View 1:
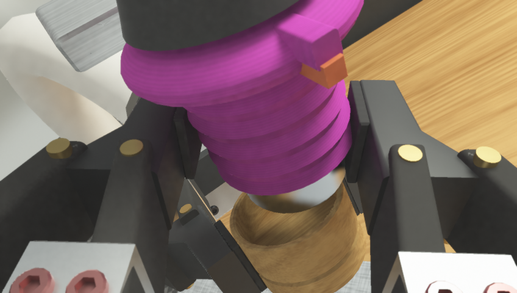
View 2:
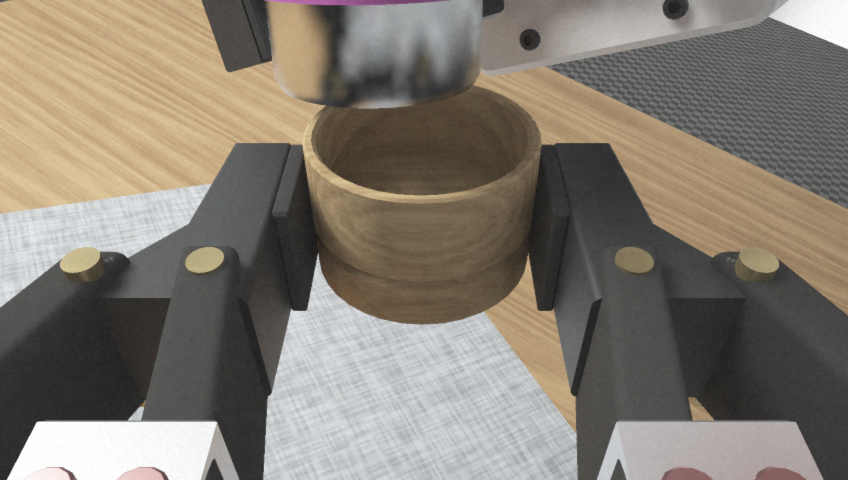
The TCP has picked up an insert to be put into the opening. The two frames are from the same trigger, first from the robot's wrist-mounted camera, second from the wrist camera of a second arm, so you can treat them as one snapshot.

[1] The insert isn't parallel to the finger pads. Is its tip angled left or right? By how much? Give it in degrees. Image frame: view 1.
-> Right, 17°
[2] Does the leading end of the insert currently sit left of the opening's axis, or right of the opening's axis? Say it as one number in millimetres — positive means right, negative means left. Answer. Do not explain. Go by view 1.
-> 7
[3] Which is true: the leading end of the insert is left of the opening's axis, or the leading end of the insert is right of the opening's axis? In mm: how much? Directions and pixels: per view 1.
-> Right, 7 mm
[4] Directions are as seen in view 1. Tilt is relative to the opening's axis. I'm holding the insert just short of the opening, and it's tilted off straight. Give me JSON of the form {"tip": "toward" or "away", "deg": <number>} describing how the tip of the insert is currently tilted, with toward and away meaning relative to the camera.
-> {"tip": "away", "deg": 10}
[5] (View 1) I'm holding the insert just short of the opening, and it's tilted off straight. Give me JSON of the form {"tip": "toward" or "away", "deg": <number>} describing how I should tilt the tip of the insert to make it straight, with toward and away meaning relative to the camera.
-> {"tip": "toward", "deg": 10}
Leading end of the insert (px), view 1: (295, 172)
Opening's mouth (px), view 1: (283, 200)
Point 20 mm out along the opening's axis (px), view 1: (256, 150)
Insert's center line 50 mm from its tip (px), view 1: (235, 16)
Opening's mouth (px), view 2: (422, 131)
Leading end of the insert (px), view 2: (379, 78)
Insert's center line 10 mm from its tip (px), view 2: (375, 9)
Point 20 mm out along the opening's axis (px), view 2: (420, 2)
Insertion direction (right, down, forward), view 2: [0.00, 0.78, 0.63]
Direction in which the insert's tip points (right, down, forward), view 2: [0.01, 0.88, 0.47]
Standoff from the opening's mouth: 8 mm
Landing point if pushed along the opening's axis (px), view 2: (381, 123)
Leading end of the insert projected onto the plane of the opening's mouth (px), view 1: (304, 191)
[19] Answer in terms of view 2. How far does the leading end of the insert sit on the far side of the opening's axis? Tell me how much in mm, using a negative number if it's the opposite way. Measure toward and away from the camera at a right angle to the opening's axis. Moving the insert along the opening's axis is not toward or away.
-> 3
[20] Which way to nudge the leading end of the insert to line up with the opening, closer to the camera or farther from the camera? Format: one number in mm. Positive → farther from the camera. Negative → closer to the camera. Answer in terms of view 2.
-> -3
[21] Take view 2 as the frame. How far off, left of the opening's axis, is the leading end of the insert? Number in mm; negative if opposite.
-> 6
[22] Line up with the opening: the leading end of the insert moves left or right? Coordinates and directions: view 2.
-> Right
